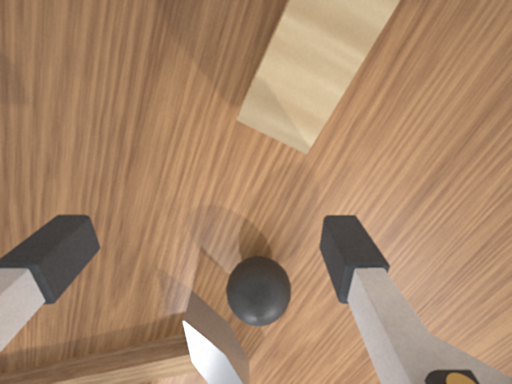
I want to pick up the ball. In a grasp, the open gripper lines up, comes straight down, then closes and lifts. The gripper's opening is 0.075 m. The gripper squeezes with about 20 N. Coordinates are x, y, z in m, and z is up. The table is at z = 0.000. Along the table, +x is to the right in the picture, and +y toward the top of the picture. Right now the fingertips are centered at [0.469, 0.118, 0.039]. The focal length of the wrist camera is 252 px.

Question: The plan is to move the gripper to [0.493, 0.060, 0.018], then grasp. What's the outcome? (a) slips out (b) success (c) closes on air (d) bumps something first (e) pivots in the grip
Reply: b

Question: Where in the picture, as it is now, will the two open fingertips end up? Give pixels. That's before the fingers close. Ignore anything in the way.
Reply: [198, 301] and [345, 300]

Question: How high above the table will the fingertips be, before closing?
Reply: 0.018 m

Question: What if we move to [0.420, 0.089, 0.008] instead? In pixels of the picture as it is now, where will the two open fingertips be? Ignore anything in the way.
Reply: [48, 245] and [201, 245]

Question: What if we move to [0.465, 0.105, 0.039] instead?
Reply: [96, 263] and [305, 263]

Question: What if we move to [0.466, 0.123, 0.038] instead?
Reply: [84, 217] and [314, 218]

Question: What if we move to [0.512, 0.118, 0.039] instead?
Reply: [225, 231] and [447, 231]

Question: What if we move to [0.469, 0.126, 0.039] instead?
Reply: [89, 211] and [323, 212]
